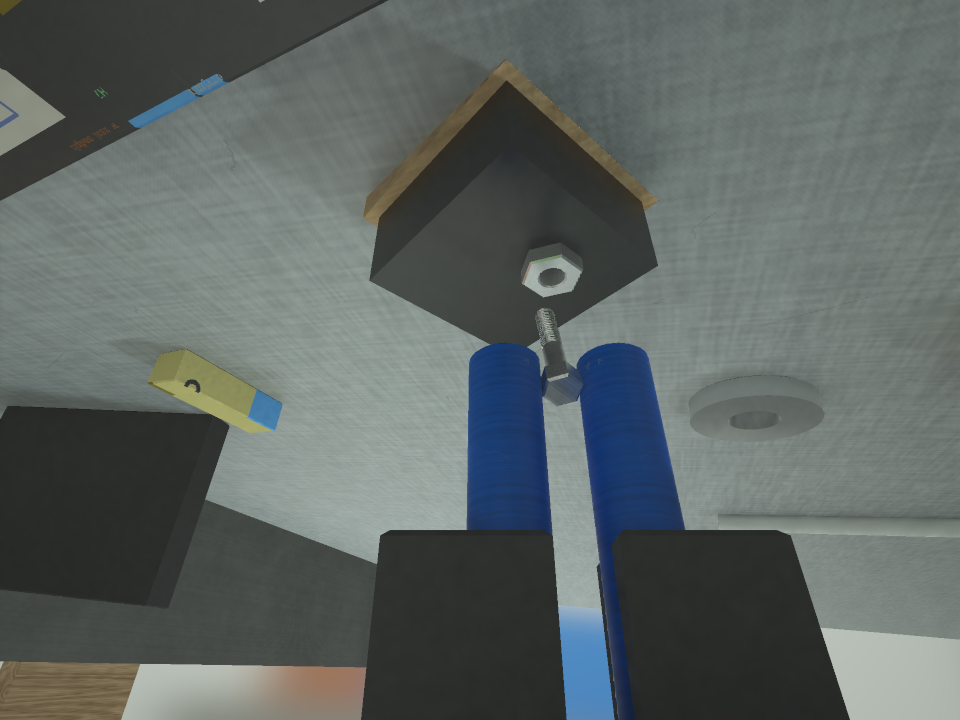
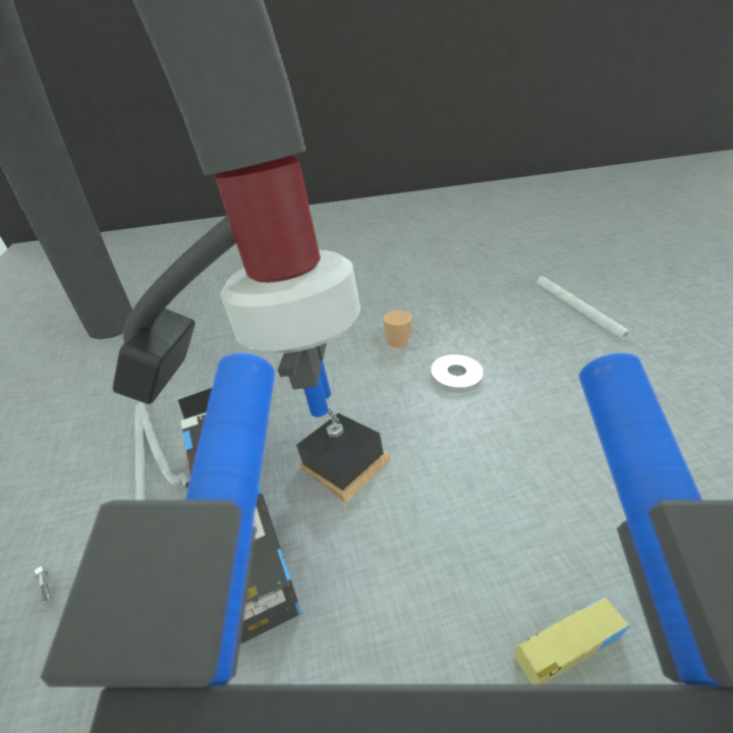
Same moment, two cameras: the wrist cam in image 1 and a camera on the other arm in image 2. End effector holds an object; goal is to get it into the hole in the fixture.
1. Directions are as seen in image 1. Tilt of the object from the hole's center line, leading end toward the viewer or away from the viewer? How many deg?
Away, 20.7 degrees
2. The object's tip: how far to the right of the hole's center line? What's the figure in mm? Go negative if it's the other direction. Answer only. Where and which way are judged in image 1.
-2.2
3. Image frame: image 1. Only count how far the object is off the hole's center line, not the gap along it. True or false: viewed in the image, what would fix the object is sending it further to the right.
True
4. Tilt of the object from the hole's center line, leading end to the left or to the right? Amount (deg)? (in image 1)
Left, 4.5 degrees
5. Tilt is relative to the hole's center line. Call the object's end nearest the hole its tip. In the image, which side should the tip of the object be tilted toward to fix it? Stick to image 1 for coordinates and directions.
Right
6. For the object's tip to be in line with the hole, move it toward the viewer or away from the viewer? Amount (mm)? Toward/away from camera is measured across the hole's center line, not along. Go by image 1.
Toward, 3.0 mm
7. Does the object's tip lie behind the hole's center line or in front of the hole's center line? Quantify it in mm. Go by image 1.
Behind, 3.0 mm
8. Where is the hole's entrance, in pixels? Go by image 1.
[552, 278]
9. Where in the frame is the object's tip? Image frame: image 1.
[544, 315]
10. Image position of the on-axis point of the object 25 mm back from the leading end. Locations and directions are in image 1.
[562, 390]
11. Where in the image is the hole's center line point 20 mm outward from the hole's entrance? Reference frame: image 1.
[560, 357]
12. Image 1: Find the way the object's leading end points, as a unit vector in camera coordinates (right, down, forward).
[-0.02, -0.56, 0.83]
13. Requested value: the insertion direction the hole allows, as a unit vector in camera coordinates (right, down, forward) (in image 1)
[0.00, -0.82, 0.57]
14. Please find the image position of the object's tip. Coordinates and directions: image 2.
[336, 421]
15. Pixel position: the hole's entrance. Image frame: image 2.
[334, 427]
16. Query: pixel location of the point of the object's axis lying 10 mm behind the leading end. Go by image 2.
[329, 411]
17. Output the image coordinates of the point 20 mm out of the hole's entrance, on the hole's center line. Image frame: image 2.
[328, 406]
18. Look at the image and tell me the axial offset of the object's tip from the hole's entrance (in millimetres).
7.3 mm
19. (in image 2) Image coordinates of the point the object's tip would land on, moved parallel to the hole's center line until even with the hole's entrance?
[338, 428]
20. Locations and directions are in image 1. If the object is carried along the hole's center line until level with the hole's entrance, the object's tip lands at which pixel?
[542, 289]
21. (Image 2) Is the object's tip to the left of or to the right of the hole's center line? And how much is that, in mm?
Right, 2.8 mm
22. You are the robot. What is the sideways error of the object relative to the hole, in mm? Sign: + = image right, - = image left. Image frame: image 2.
+2.8 mm
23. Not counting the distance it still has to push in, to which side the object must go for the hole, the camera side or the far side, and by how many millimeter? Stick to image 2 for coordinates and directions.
To the far side, 2.5 mm.
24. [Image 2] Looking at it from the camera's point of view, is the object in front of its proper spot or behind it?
front
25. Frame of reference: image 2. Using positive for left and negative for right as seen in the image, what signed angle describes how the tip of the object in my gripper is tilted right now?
-20.1°
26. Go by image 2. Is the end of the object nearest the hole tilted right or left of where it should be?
right
